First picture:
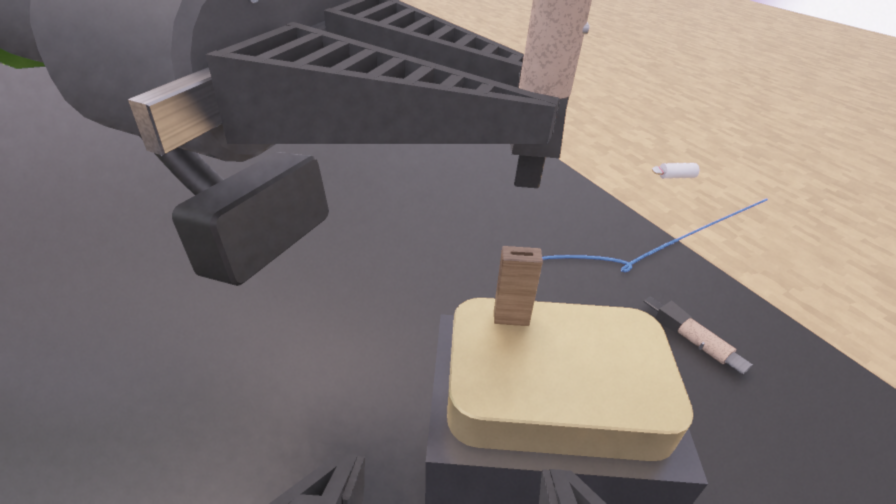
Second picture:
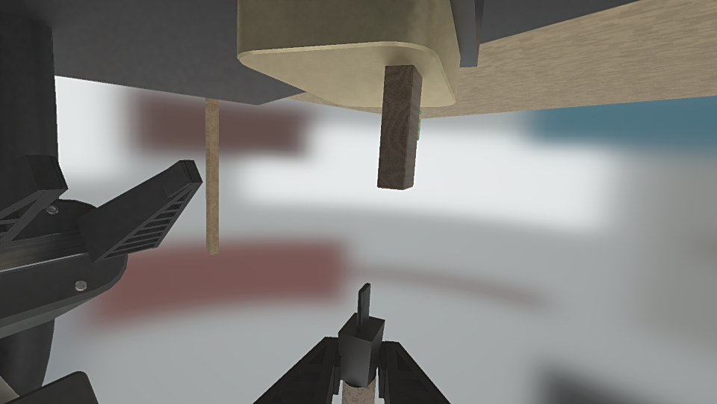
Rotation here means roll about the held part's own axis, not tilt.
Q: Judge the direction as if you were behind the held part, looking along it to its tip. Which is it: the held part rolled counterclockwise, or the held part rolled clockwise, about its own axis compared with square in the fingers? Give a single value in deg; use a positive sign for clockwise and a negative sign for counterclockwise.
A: -19
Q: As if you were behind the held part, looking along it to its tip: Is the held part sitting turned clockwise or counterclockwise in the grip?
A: counterclockwise
